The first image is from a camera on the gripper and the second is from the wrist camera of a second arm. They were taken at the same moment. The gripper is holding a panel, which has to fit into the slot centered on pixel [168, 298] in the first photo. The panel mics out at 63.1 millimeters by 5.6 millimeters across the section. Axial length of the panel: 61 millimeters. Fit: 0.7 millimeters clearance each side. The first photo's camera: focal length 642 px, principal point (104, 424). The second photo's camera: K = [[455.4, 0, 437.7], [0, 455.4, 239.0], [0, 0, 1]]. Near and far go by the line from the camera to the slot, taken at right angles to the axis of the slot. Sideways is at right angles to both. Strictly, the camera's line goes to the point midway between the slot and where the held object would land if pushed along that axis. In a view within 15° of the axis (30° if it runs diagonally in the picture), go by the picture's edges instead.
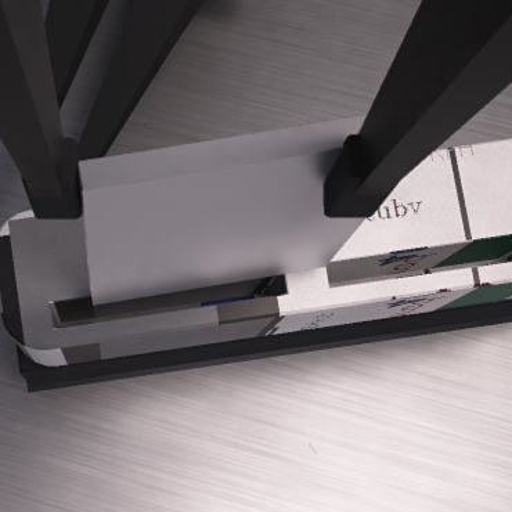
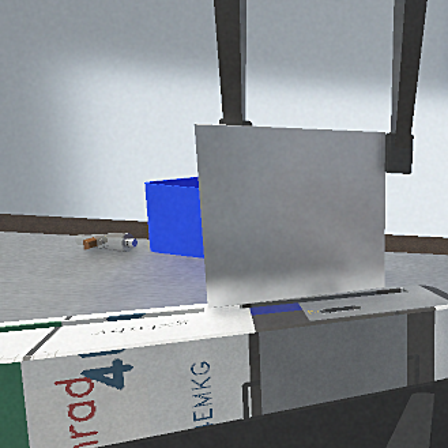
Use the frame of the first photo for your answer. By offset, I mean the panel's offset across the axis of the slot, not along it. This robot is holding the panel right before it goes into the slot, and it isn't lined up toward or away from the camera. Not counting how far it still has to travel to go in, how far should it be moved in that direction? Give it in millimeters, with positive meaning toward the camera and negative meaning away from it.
+8 mm
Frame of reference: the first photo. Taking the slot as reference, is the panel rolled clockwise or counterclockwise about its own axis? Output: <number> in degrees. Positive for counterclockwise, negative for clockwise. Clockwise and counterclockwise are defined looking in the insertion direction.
1.3
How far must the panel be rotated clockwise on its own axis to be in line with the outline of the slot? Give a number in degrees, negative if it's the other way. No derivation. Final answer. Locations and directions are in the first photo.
1.3
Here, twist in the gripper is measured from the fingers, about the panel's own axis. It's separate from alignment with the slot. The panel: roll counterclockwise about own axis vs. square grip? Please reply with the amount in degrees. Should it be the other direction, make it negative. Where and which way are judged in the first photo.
10.7
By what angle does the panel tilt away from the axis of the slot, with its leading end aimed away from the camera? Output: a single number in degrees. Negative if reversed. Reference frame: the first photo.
-4.1
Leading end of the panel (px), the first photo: (207, 276)
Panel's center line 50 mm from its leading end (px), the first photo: (245, 178)
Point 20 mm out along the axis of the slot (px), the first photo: (175, 275)
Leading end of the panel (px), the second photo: (302, 295)
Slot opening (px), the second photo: (329, 297)
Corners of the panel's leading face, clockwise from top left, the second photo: (207, 303), (379, 283), (384, 287), (207, 308)
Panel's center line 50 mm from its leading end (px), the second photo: (298, 159)
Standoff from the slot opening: 3 mm
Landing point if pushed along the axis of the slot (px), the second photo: (302, 302)
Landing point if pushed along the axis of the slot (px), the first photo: (205, 279)
